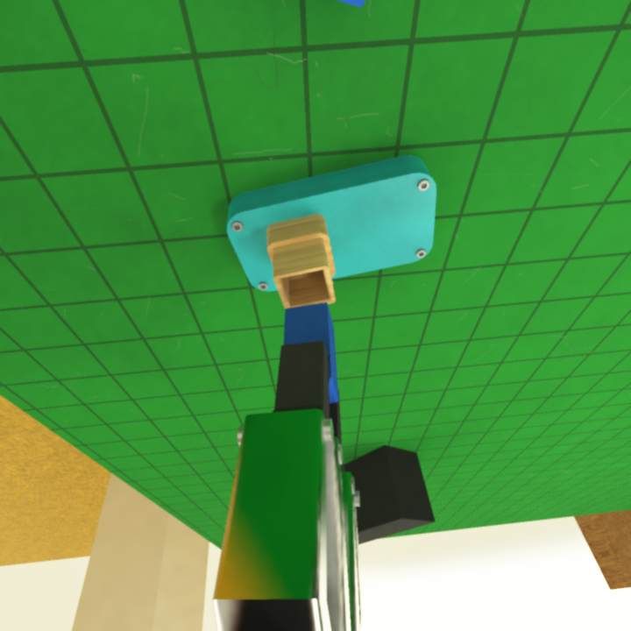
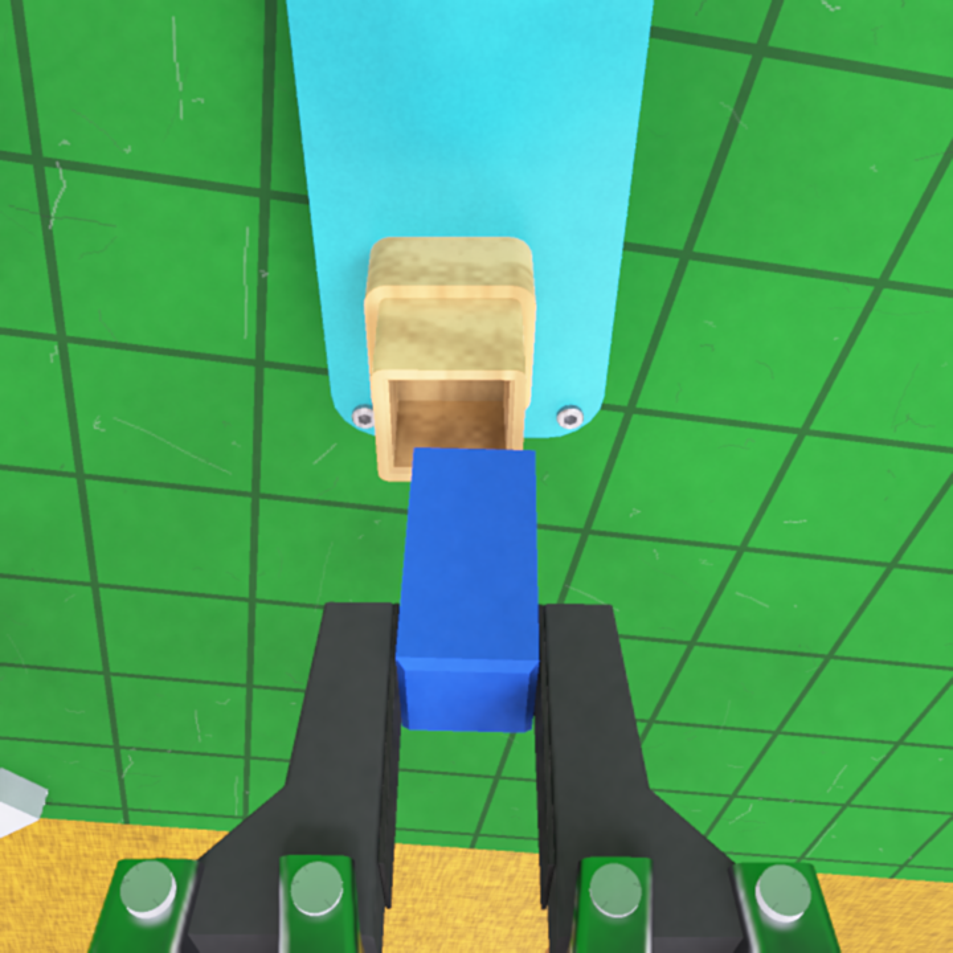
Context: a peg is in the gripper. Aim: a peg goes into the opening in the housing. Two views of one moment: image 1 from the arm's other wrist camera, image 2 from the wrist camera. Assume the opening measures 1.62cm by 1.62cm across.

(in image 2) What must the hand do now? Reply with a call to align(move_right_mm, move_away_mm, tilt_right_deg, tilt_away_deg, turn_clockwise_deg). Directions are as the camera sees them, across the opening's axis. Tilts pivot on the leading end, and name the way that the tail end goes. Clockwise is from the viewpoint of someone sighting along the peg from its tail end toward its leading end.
align(-3.3, 0.2, 2, -4, 0)
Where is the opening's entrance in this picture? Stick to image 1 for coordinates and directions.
(305,290)
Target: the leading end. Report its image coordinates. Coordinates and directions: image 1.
(310,317)
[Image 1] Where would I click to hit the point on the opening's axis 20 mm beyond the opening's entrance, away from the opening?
(310,331)
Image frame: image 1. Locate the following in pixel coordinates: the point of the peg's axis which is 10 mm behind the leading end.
(310,338)
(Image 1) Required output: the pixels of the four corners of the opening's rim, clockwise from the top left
(279,279), (323,270), (330,299), (290,307)
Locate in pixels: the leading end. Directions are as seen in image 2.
(474,483)
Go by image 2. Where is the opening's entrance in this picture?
(449,428)
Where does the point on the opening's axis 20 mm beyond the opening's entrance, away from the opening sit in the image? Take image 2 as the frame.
(447,536)
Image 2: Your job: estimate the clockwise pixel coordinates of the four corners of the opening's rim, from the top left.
(387,382), (510,383), (506,470), (393,470)
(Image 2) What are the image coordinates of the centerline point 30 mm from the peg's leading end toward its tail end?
(467,686)
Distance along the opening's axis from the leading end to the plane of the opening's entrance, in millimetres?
10.7 mm
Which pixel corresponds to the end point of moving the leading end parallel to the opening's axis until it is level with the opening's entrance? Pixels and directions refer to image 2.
(473,427)
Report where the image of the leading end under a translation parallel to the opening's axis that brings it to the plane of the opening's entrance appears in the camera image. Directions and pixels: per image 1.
(308,295)
